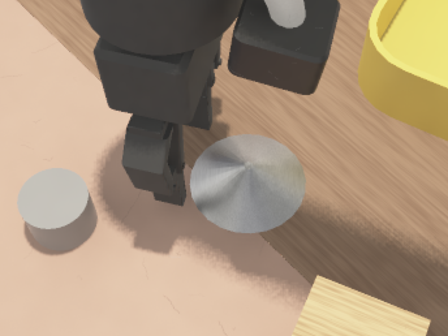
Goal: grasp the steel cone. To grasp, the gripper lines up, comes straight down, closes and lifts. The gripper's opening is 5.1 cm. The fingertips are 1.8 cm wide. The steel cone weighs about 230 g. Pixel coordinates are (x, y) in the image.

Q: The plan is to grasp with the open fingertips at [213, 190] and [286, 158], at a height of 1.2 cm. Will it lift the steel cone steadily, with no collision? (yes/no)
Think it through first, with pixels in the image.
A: Way in: clear.
The fingers overlap it by 0.7 cm from their tips.
They meet a corner or a slope.
That's too steep for friction to hold.
Answer: no
